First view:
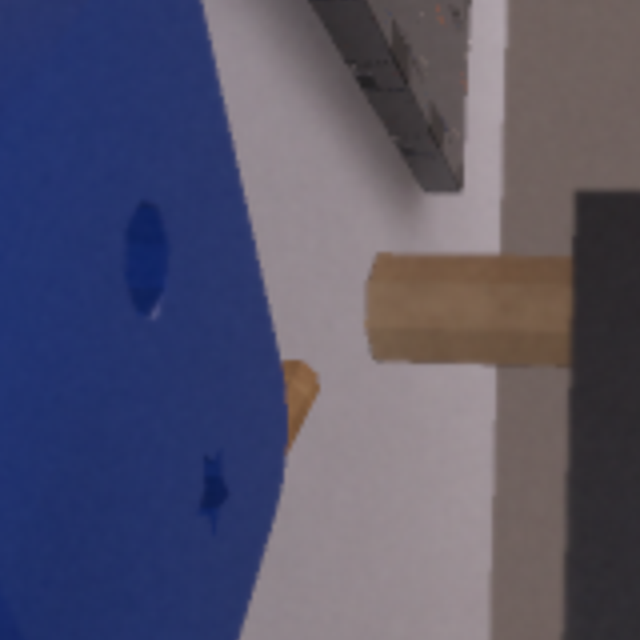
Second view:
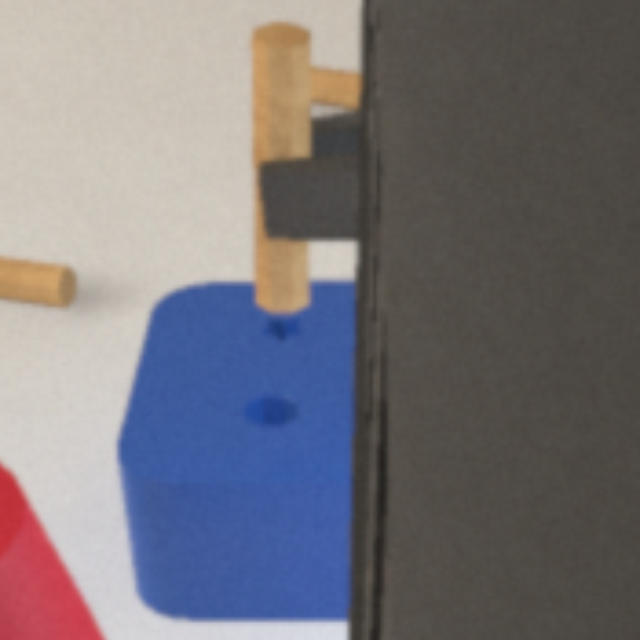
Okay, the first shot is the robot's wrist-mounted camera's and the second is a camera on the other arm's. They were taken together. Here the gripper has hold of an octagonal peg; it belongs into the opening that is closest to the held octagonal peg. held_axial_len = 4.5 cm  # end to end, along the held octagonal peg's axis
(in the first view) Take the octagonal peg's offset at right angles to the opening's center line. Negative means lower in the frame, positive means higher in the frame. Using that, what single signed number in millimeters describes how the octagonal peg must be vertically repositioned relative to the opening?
+3.7 mm

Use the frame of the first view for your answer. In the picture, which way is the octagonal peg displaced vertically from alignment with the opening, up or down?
Down

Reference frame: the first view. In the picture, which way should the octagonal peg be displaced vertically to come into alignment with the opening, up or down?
Up

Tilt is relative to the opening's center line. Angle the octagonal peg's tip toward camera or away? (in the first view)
toward

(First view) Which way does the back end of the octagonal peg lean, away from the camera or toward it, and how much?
Toward the camera, 4.2 degrees.
